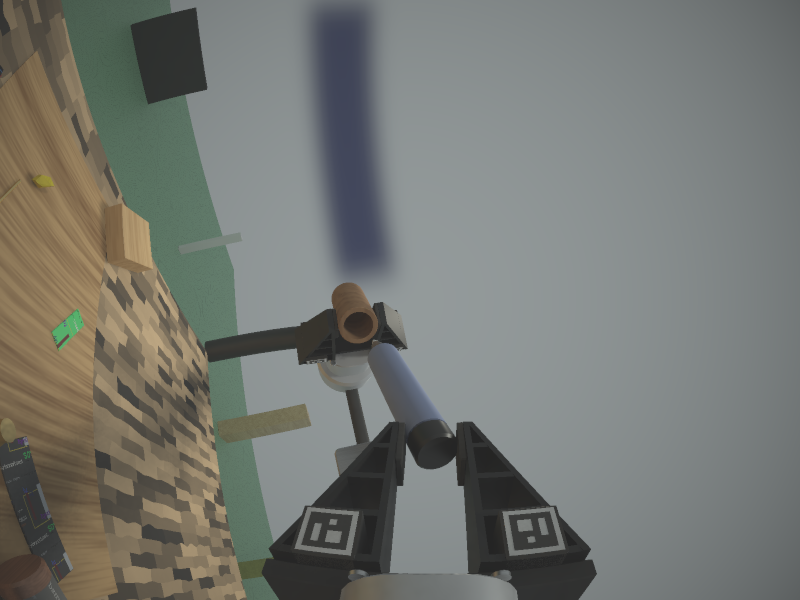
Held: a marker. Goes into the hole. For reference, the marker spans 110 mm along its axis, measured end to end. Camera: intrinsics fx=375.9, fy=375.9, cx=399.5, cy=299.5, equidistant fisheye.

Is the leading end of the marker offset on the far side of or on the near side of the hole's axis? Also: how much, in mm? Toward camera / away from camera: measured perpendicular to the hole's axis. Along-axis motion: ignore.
Far side, 10.5 mm

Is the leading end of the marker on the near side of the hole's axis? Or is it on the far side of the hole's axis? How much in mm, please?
Far side, 10.5 mm

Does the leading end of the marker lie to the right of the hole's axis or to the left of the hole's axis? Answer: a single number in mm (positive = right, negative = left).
5.3

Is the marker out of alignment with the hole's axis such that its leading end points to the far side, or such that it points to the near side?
Far side

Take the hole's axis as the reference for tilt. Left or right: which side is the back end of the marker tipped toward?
Right

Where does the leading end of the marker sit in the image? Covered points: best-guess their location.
[373, 340]

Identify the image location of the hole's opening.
[358, 325]

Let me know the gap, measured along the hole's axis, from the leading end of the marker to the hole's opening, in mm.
6.9 mm

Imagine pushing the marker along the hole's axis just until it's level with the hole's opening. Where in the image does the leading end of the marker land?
[371, 336]
